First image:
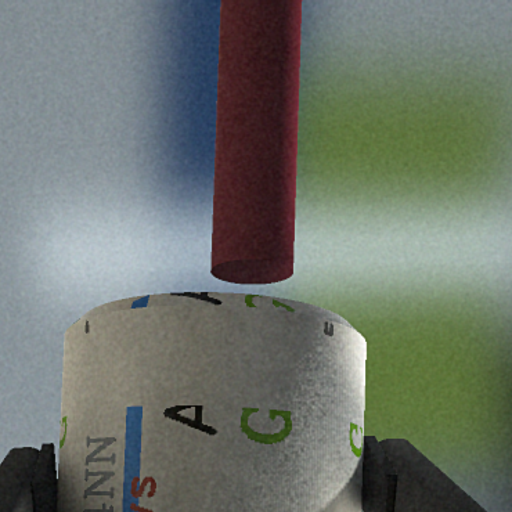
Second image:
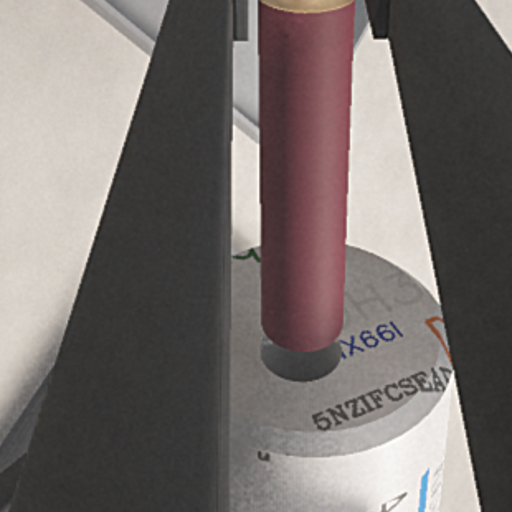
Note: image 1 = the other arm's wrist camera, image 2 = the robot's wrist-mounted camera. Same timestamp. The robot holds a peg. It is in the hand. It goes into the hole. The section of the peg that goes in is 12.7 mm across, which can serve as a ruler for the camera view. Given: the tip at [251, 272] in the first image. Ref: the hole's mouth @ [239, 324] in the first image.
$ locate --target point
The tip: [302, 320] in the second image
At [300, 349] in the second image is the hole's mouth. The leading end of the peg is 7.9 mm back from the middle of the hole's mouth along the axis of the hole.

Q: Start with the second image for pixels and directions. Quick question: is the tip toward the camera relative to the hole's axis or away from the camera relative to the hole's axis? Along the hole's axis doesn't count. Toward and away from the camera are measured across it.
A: toward

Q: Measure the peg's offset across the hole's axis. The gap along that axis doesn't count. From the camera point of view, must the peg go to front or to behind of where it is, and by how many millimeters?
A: To behind, 1.7 mm
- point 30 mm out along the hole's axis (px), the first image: [246, 134]
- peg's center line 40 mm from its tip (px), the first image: [260, 19]
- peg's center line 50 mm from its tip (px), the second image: [305, 38]
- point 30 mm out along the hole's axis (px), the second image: [302, 199]
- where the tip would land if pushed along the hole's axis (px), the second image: [301, 358]
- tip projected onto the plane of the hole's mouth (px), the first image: [250, 323]
